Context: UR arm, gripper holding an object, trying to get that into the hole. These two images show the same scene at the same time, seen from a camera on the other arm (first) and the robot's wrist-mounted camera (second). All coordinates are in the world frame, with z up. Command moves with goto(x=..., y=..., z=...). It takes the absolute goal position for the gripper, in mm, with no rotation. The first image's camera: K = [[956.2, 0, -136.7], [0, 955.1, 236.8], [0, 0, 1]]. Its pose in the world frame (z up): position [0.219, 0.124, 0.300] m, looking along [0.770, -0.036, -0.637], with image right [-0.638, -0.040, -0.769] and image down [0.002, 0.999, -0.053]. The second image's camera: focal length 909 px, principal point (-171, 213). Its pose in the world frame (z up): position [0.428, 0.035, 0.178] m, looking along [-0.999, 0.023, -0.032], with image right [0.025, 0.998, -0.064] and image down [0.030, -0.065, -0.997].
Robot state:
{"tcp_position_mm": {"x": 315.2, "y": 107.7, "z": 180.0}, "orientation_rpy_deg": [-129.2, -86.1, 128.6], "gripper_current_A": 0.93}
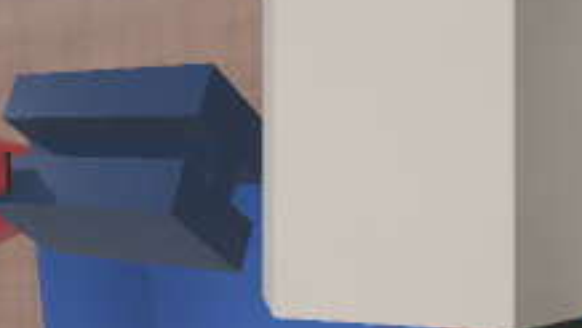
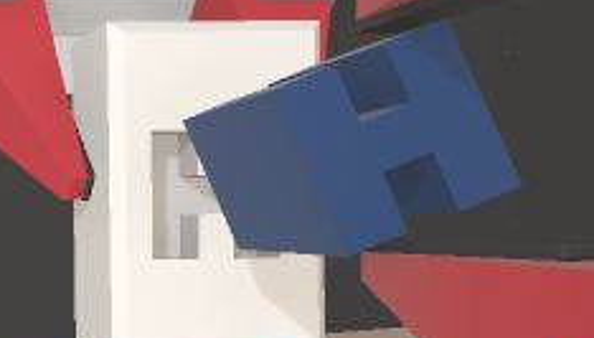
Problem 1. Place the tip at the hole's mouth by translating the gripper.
goto(x=299.6, y=105.0, z=174.2)
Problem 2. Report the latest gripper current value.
0.93 A
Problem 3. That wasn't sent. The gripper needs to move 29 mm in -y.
goto(x=315.2, y=78.7, z=180.0)
